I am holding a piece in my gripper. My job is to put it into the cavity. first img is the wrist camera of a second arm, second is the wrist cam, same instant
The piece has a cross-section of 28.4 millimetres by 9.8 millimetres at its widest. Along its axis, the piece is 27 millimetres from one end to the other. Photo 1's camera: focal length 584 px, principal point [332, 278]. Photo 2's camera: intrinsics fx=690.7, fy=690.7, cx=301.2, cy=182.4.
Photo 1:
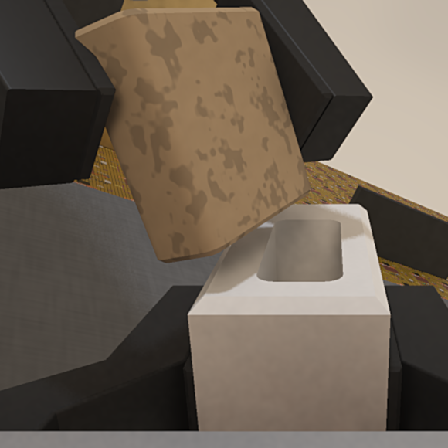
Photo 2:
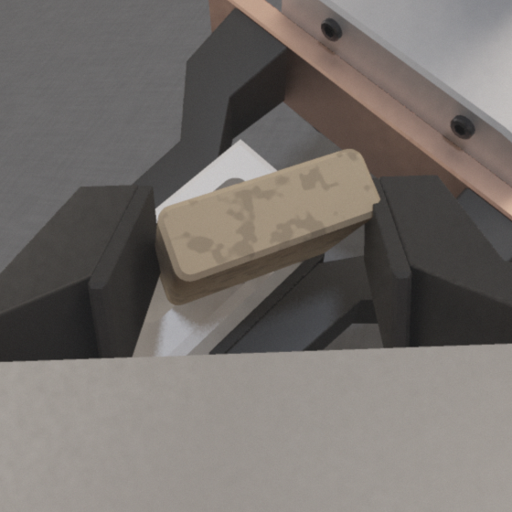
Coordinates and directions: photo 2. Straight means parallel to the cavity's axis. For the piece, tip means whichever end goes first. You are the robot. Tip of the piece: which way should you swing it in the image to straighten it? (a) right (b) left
a
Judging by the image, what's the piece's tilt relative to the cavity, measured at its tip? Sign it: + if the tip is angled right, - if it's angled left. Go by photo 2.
-8°
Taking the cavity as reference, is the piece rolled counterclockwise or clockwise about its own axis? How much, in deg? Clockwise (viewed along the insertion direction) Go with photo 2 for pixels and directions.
Clockwise, 23°
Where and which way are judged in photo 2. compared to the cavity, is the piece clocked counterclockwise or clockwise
clockwise
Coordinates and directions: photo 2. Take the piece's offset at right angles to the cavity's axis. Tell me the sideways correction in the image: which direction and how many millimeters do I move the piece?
Left, 8.0 mm
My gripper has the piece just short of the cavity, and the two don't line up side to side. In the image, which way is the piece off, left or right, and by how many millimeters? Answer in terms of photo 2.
Right, 8.0 mm
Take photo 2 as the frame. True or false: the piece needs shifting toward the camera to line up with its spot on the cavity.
False
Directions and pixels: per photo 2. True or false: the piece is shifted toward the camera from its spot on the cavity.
True
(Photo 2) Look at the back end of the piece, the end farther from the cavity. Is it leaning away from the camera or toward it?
Toward it
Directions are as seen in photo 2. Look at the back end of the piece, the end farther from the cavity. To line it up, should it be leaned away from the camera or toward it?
Away
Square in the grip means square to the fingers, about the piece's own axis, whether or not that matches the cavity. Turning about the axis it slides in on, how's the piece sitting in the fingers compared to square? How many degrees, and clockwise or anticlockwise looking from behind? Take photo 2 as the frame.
20 degrees anticlockwise
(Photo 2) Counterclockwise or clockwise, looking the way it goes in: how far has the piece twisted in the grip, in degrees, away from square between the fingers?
counterclockwise, 20 degrees
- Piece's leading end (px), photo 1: [244, 224]
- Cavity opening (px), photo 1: [304, 245]
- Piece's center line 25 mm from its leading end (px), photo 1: [181, 37]
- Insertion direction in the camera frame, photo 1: [0.00, 0.94, 0.35]
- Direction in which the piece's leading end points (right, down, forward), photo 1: [0.27, 0.91, 0.30]
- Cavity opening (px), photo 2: [195, 245]
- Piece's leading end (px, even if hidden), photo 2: [244, 250]
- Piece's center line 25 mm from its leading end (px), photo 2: [271, 214]
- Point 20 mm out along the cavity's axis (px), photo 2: [183, 189]
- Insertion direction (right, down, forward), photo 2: [-0.05, 0.49, 0.87]
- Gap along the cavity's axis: 4.4 mm
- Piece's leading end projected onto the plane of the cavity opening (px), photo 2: [245, 261]
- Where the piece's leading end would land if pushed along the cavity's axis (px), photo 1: [246, 254]
